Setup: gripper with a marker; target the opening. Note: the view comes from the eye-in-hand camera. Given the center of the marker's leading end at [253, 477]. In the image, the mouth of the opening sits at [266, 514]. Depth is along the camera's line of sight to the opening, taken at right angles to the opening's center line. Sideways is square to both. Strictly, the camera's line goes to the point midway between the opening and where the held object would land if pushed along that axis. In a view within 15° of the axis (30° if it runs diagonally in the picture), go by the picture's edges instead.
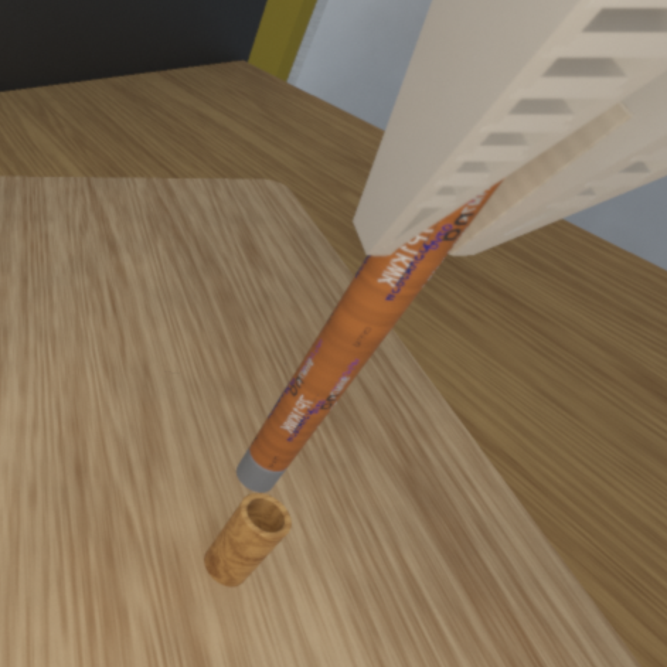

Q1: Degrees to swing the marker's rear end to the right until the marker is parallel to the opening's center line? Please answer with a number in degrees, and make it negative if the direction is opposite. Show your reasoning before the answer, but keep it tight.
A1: Lower end at [253, 477]
50 mm back along its center line: [321, 378]
If it were straight, that would be at [321, 379]
The difference has a component of 0.6 px to the left
At about 4.45 px/mm, that's 0.6 / 4.45 = 0.1 mm
Its rear end leans asin(0.1 / 50) = 0° that way
Answer: 0
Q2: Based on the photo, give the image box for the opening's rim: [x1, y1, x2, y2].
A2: [247, 497, 285, 531]
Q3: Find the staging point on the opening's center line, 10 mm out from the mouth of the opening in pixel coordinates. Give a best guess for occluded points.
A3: [277, 500]
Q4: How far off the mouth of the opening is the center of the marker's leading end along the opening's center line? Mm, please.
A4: 16.3 mm
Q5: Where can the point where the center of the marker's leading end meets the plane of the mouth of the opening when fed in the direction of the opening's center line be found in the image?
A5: [237, 501]
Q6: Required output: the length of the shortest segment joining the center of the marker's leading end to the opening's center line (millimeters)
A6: 9.5 mm
